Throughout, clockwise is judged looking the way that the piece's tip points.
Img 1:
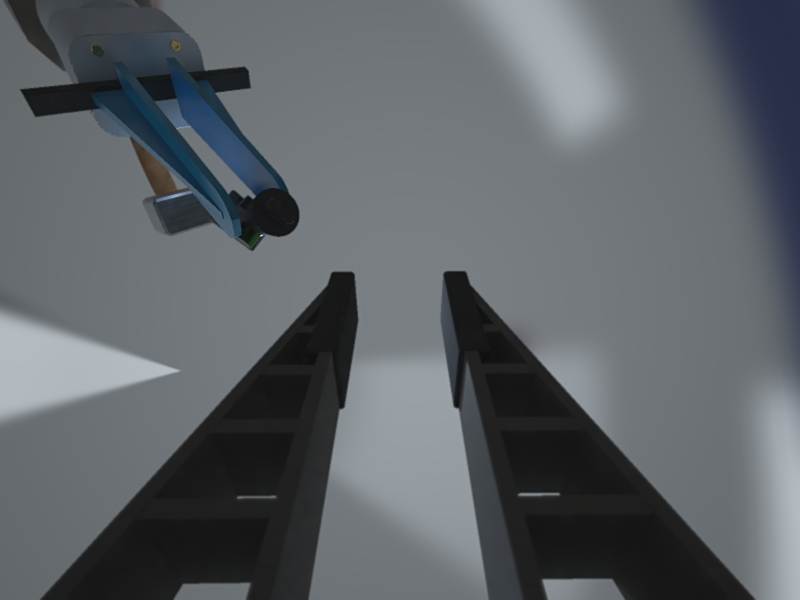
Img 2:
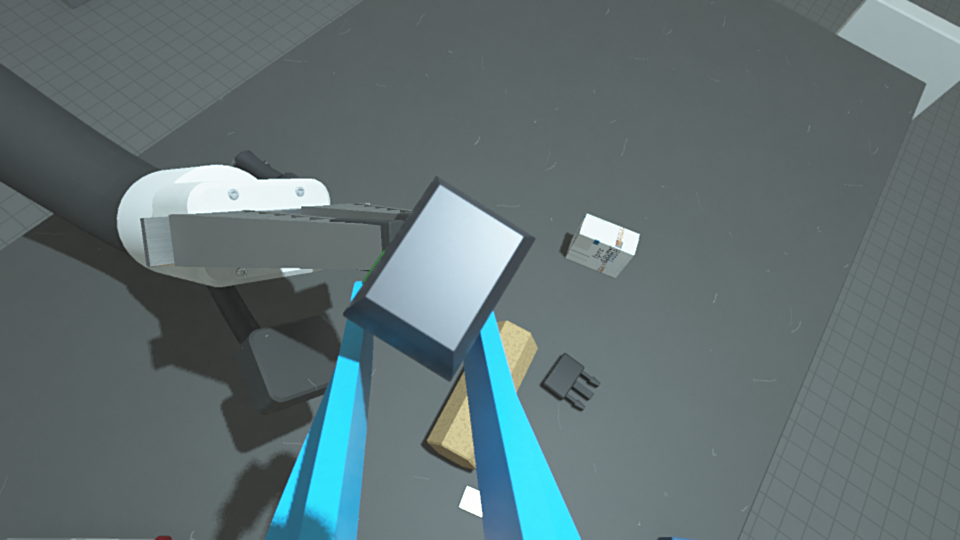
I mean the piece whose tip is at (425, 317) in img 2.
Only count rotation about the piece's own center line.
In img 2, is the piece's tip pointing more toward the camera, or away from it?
Away
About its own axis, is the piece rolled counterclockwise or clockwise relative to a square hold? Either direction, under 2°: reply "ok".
Clockwise
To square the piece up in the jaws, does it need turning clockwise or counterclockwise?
Counterclockwise
